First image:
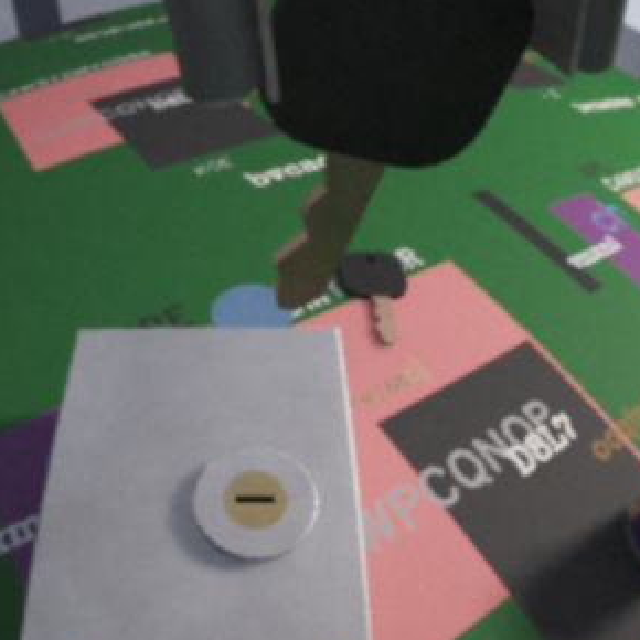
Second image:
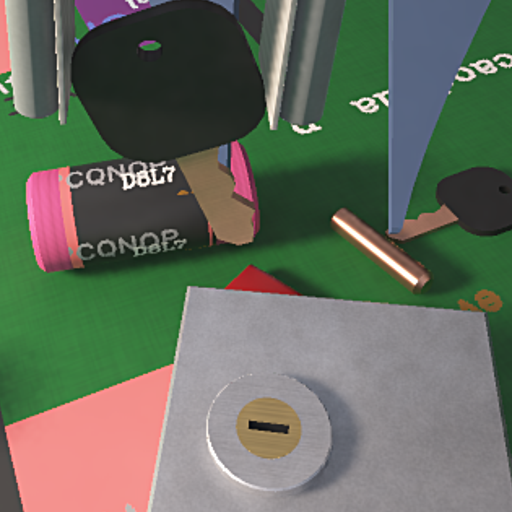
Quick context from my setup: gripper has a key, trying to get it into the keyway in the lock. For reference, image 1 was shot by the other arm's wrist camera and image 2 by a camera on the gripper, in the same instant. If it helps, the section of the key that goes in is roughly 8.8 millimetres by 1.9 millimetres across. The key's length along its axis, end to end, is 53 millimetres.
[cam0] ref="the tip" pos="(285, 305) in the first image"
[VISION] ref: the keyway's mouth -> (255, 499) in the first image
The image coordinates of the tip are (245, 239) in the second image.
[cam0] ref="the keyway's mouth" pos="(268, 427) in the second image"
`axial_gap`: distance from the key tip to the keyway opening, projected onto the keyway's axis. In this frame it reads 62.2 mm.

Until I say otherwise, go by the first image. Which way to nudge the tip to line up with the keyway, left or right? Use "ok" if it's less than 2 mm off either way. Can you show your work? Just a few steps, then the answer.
Tip at (285, 305), keyway at (255, 499)
Gap along the axis ≈ 62.2 mm
Pushed straight in, it lands at (270, 502)
Its miss has a component of 15.5 px right
Scale that way ≈ 4.38 px/mm
Offset = 15.5 / 4.38 = 3.5 mm
Final answer: Left

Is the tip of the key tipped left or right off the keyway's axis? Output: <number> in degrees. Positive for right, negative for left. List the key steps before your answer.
Tip at (285, 305)
30 mm back along its center line: (369, 115)
If it were straight, that would be at (297, 108)
The difference has a component of 74.2 px right
At about 9.22 px/mm, that's 74.2 / 9.22 = 8.0 mm
Its back end leans asin(8.0 / 30) = 15° that way, so its tip points left
Final answer: -15

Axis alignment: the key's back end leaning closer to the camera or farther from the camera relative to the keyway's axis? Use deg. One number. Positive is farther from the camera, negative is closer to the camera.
4

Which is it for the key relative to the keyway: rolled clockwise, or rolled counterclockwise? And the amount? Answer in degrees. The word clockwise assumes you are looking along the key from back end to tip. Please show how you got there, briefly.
Across its tip, its midline runs from (276, 304) to (294, 305)
Matched to the keyway, that would run from (276, 303) to (294, 307)
So it's rolled about 10° counterclockwise
Final answer: Counterclockwise, 10°
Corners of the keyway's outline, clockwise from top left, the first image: (235, 495), (275, 495), (275, 503), (235, 503)
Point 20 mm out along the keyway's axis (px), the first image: (256, 455)
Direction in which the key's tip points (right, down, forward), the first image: [-0.27, 0.59, 0.77]
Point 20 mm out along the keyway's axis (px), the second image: (267, 376)
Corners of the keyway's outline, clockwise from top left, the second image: (249, 420), (289, 425), (288, 434), (248, 429)
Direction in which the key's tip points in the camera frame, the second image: [0.38, 0.74, 0.56]
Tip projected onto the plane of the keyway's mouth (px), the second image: (253, 422)

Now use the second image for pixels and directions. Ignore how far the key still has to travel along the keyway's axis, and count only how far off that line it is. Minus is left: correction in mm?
3.4 mm

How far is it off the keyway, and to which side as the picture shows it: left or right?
3.4 mm to the left

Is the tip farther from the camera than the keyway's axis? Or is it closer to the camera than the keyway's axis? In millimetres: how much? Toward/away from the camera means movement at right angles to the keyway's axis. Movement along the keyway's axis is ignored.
Farther, 1.1 mm

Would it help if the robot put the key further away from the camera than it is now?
No

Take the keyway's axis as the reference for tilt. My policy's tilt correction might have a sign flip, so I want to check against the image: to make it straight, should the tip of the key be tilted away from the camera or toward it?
The tip should be tilted toward the camera.

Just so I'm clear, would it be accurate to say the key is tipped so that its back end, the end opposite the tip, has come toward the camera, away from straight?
Yes
